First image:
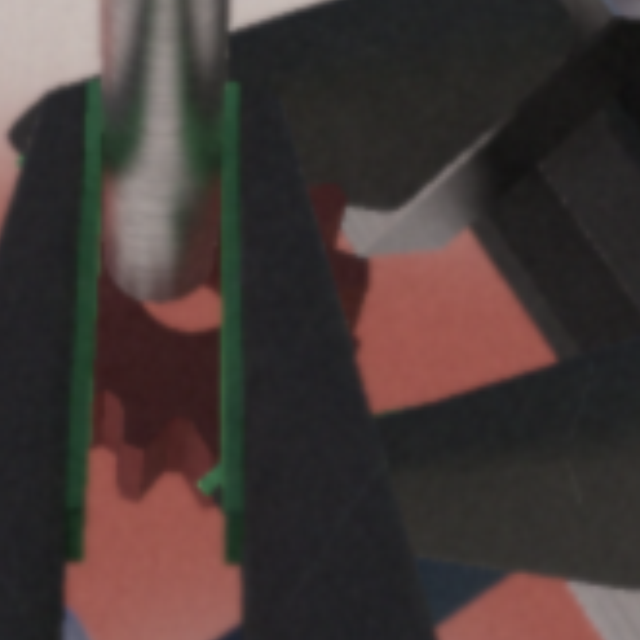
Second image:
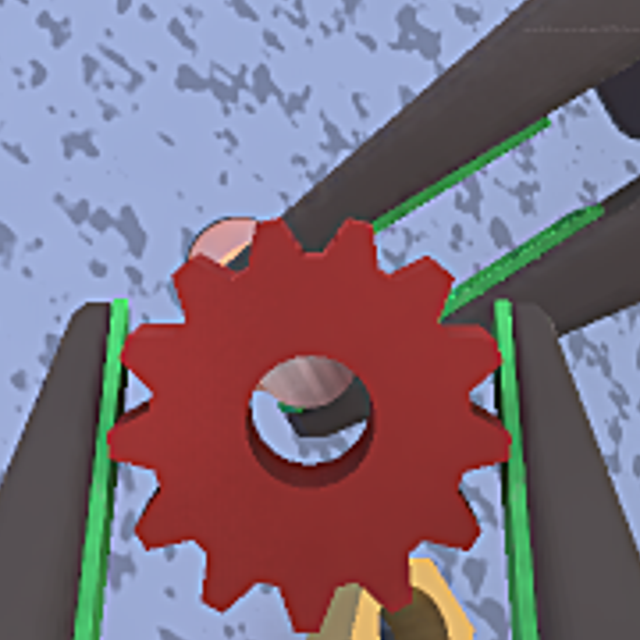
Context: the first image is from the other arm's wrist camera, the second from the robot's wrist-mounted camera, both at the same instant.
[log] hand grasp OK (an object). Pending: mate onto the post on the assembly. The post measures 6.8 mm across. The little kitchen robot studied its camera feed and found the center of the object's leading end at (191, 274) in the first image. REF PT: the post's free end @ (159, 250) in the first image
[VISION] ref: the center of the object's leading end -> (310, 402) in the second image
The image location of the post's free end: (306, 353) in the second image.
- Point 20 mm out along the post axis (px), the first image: (157, 385)
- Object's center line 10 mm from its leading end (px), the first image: (183, 332)
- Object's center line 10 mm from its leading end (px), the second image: (310, 421)
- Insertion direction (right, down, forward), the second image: [-0.12, 0.14, 0.98]
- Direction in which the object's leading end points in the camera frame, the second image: [-0.05, 0.14, 0.99]
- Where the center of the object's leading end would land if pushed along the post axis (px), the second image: (304, 392)
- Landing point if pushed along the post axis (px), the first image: (193, 230)

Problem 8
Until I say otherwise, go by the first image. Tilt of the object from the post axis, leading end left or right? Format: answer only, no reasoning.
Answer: Right

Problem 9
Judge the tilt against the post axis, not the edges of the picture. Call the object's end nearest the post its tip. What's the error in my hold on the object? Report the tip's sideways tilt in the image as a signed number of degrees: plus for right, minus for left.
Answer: 2°

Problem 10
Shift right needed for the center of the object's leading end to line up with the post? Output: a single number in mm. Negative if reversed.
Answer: -2.0

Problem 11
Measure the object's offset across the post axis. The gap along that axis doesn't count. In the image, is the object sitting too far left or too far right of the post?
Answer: Right

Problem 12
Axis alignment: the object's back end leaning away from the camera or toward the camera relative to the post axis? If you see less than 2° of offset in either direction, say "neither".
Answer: Away

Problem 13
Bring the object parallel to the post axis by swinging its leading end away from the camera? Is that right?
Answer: Yes

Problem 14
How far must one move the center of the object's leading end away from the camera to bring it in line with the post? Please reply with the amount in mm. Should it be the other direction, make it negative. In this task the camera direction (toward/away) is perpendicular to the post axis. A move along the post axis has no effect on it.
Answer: -1.4

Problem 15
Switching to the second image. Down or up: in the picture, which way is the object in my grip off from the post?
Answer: down

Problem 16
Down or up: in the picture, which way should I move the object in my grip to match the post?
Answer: up
